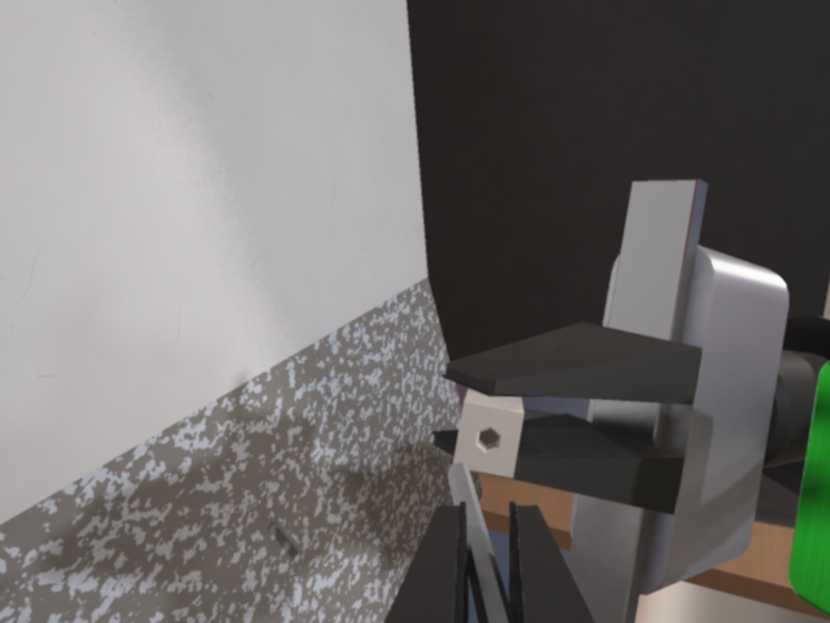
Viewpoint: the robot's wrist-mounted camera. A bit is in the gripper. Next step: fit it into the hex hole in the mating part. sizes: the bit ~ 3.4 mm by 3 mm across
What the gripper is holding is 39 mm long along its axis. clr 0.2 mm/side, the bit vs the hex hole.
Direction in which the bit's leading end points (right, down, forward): [-0.13, -0.05, 0.99]
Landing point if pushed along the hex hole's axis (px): (463, 449)
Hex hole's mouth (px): (488, 440)
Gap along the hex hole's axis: 12 mm
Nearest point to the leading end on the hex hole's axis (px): (486, 460)
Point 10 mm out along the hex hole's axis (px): (486, 457)
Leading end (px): (458, 471)
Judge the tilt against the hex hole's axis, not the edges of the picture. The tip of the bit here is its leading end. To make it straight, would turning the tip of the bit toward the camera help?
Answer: No
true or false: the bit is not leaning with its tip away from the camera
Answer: true
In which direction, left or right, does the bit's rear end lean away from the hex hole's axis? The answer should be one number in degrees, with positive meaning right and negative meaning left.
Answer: +11
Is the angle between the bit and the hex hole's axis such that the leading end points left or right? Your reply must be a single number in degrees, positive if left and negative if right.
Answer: +11
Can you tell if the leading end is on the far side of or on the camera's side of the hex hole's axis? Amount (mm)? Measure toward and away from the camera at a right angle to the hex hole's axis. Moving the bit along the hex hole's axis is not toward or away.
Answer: Far side, 2 mm
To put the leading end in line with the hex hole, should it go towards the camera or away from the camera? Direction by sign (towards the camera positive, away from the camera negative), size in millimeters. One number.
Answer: +2
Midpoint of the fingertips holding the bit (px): (488, 551)
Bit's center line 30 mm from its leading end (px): (488, 589)
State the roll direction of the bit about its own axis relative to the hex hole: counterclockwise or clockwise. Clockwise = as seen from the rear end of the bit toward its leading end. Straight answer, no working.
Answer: Clockwise
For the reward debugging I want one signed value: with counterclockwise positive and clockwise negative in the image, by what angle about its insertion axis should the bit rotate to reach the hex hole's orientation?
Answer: 13°
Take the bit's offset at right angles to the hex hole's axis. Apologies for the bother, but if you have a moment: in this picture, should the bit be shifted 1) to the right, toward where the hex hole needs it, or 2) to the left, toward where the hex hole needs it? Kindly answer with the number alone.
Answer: 1
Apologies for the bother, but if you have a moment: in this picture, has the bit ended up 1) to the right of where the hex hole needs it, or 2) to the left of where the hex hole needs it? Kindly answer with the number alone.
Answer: 2
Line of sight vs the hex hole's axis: 15 degrees
